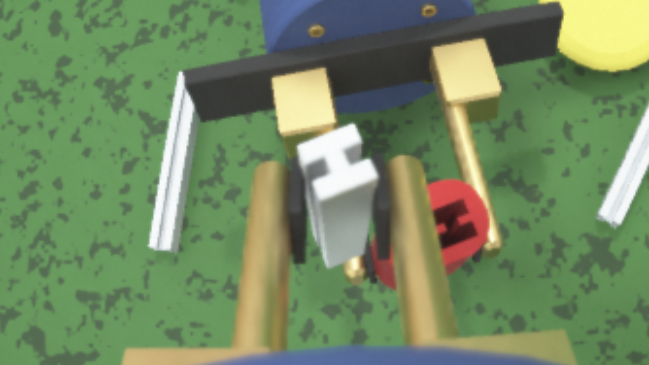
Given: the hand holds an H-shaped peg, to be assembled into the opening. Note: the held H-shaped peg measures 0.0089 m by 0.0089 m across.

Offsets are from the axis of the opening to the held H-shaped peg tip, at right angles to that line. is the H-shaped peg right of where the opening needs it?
no

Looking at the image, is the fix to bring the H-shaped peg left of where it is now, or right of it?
The fix is to bring it right.

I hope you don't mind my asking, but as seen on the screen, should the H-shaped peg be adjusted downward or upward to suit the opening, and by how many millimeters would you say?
Upward, 5.0 mm

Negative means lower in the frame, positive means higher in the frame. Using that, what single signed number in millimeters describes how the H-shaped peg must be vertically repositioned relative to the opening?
+5.0 mm

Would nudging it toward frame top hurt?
No

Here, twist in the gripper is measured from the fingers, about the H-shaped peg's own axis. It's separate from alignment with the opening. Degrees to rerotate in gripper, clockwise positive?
+20.4°

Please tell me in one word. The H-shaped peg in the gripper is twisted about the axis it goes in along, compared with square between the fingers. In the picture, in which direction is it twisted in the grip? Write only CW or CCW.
CCW

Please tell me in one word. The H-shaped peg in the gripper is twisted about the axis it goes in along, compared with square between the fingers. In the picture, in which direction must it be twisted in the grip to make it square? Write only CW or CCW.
CW
